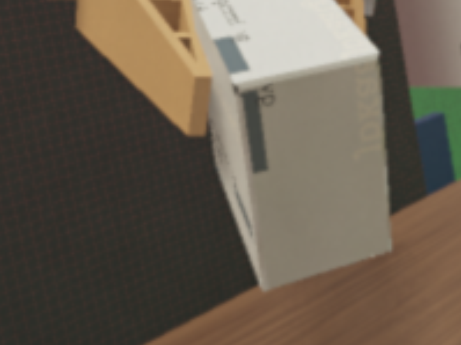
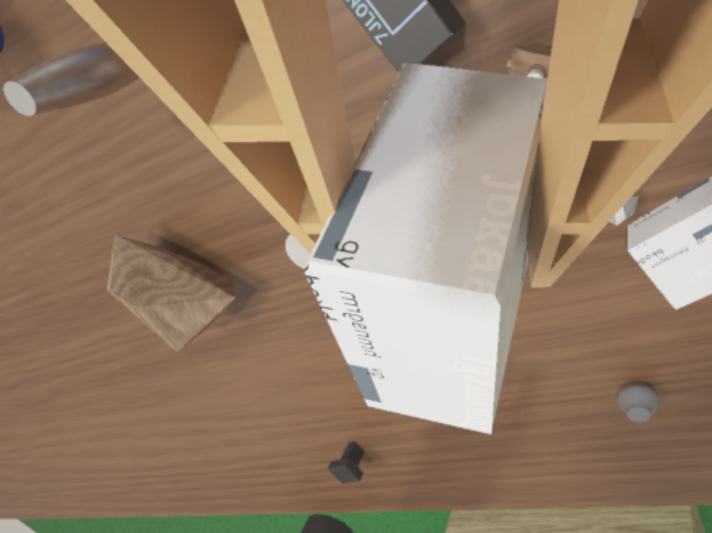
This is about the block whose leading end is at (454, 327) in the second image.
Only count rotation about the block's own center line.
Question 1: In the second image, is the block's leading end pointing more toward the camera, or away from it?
Away
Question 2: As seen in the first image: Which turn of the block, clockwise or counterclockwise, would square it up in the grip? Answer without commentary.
Clockwise
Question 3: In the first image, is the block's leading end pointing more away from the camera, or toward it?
Toward
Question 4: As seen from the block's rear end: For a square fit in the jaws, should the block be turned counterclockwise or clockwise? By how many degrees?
14° counterclockwise
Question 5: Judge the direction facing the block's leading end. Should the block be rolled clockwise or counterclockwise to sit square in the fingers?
Clockwise
